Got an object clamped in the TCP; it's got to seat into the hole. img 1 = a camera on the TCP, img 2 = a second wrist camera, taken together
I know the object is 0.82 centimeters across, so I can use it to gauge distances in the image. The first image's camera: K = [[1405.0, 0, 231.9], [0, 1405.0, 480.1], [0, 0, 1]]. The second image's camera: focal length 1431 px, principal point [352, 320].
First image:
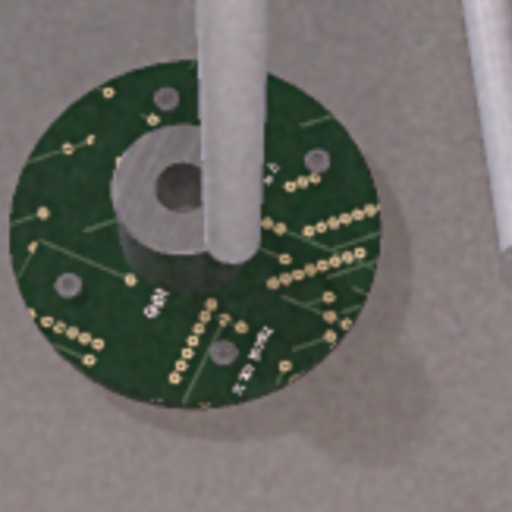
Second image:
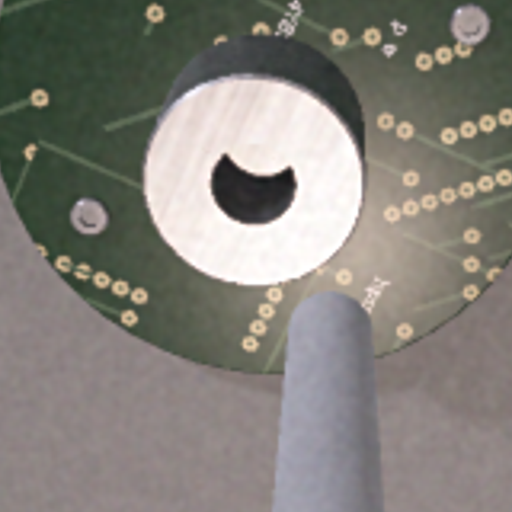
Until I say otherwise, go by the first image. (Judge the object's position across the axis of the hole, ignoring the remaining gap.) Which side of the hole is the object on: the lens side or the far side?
the lens side
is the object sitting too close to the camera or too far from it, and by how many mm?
too close to the camera, 12.6 mm
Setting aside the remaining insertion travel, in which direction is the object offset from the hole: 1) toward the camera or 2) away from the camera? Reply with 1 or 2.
1
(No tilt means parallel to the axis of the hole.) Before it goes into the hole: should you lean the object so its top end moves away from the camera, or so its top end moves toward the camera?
toward
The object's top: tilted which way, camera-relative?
Away from the camera.
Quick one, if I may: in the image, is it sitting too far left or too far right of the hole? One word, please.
right
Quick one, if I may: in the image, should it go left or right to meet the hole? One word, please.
left
